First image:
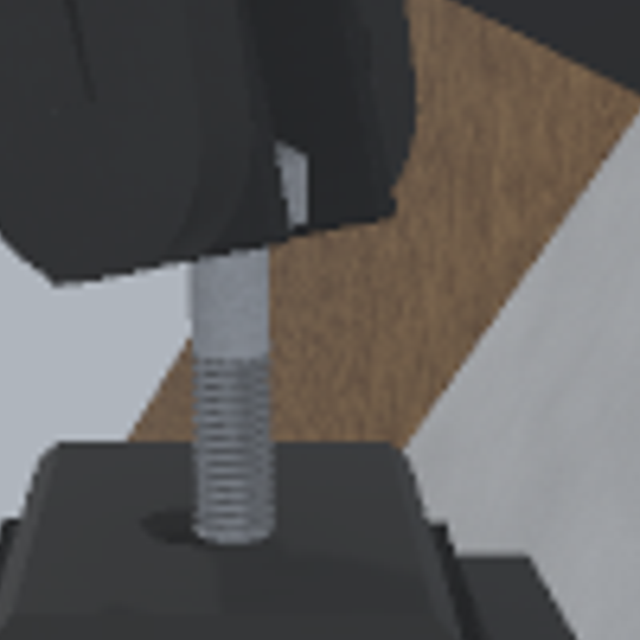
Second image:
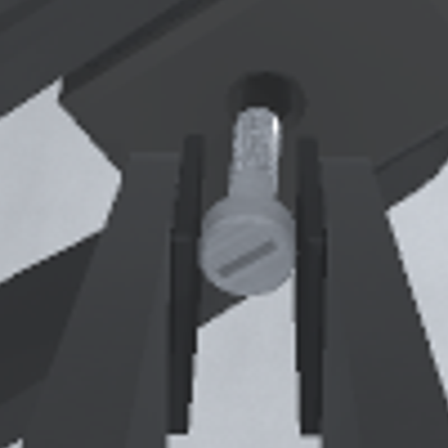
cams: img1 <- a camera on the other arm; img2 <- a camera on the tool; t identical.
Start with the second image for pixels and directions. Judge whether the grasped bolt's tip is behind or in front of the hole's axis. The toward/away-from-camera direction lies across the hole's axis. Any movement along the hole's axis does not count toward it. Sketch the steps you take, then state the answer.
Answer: The second image: tip at (258, 126), hole at (266, 103)
The first image: tip at (234, 532), hole at (206, 525)
Let g be the gap along the axis, d the offset away from the second image's camera, and s the offset to the right in the second image
s ≈ -0.7 mm
In the second image it looks 2.0 mm out along the axis: 0.52 g + 0.85 d = 2.0
In the first image it looks -0.3 mm out along the axis: 0.96 g - 0.17 d + 0.23 s = -0.3
Solving: g = 0.2 mm, d = 2.2 mm
Final answer: behind
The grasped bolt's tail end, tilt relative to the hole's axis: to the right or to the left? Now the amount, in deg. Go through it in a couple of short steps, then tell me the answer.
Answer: Tip at (258, 126)
10 mm back along its center line: (252, 191)
If it were straight, that would be at (257, 192)
The difference has a component of 4.3 px to the left
At about 12.28 px/mm, that's 4.3 / 12.28 = 0.4 mm
Its tail end leans asin(0.4 / 10) = 2° that way, so its tip points to the right
Final answer: 2 degrees left
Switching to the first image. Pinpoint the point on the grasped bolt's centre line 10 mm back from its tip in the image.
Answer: (230, 336)
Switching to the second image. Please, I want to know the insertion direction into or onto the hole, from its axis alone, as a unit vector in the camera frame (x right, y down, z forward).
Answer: [-0.02, -0.43, 0.90]
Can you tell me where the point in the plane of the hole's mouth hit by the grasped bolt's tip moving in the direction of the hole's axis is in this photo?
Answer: (258, 125)
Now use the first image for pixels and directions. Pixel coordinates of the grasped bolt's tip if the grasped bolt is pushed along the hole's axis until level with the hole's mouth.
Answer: (234, 536)
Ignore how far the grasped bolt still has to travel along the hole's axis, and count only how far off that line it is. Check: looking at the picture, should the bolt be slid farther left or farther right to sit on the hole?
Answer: Farther left
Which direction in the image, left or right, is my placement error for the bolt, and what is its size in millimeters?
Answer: Right, 1.4 mm
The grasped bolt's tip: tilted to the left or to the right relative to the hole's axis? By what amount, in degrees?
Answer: 1 degree right
